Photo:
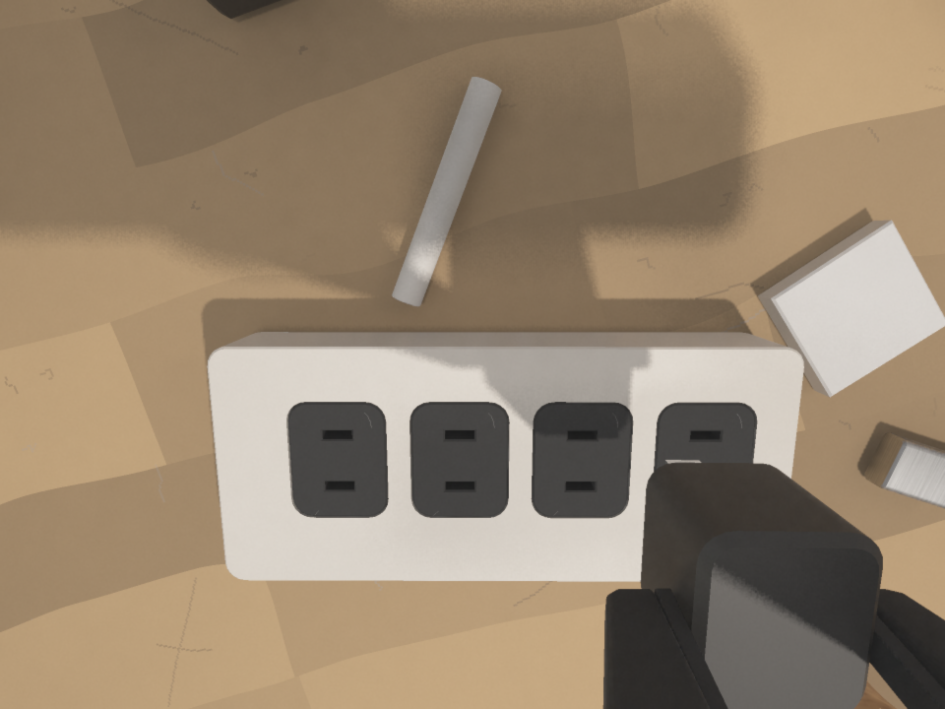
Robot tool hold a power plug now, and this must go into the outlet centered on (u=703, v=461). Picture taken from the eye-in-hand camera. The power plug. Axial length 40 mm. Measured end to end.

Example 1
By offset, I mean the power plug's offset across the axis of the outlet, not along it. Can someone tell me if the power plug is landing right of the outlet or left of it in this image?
It's landing left of it.
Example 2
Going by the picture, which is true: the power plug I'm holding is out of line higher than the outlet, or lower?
higher
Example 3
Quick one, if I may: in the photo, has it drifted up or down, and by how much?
Up, 3.1 mm
